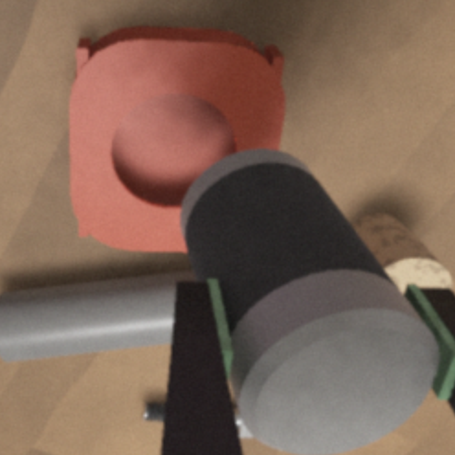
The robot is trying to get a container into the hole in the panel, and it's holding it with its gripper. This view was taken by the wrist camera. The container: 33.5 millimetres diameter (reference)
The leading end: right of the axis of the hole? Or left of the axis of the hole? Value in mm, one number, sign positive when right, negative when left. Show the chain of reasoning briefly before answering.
Leading end at (247, 208), hole at (173, 153)
Gap along the axis ≈ 36.0 mm
Pushed straight in, it lands at (226, 147)
Its miss has a component of 52.8 px right
Scale that way ≈ 3.5 px/mm
Offset = 52.8 / 3.5 = 15.1 mm
Answer: +15.1
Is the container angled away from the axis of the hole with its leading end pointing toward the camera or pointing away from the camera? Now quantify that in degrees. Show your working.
If it were straight, the container would be seen about 31° from end-on
It's seen about 37° from end-on
Its rear end leans 37 - 31 = 6° away from the camera, so its leading end points toward the camera
Answer: 6 deg toward
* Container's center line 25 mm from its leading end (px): (281, 274)
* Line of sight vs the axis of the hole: 24 deg
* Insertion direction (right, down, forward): [-0.04, -0.49, 0.87]
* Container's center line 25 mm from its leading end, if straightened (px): (268, 269)
